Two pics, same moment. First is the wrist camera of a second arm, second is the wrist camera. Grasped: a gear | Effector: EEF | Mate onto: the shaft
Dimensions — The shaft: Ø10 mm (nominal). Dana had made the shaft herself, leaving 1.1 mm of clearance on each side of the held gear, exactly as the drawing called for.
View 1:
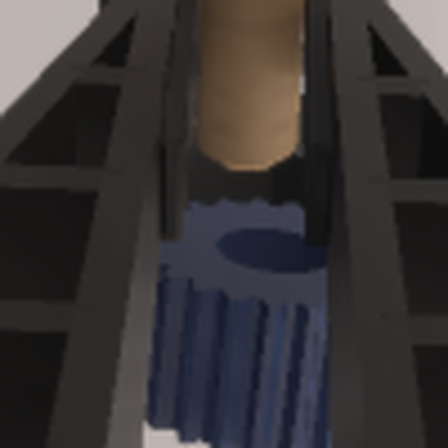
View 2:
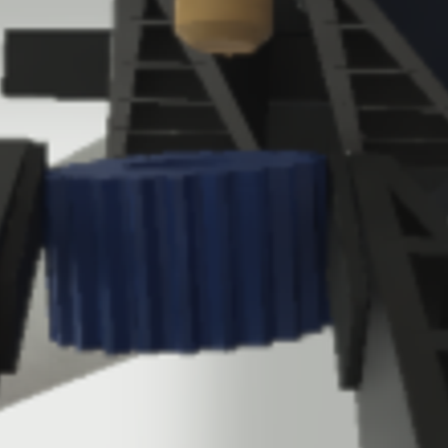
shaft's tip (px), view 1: [245, 152]
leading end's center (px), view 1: [274, 250]
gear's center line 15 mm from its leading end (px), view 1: [258, 381]
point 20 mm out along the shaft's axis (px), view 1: [238, 313]
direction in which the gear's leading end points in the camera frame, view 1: [0.11, -0.95, -0.30]
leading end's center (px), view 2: [182, 163]
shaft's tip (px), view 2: [222, 46]
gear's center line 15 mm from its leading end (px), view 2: [190, 310]
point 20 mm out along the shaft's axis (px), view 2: [214, 241]
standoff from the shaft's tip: 12.3 mm
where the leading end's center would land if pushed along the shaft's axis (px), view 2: [187, 44]
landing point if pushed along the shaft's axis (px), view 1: [280, 149]
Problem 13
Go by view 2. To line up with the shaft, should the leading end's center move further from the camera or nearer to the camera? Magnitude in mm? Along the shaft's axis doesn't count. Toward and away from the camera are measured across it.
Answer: further, 0.3 mm
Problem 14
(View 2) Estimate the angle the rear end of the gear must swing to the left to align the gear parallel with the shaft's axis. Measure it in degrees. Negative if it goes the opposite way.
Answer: +6
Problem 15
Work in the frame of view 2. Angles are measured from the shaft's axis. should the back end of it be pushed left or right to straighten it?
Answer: left
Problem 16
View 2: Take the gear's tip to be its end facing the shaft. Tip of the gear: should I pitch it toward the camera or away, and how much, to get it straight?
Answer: Away, 13°
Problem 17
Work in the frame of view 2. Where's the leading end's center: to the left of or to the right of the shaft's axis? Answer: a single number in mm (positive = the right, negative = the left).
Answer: -3.6
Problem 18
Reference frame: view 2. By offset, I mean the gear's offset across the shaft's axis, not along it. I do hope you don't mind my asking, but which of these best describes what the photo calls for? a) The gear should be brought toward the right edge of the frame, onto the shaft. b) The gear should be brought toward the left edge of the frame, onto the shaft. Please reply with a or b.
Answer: a
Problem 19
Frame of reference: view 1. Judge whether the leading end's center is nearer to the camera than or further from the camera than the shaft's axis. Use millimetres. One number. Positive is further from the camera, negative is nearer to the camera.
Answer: +0.9
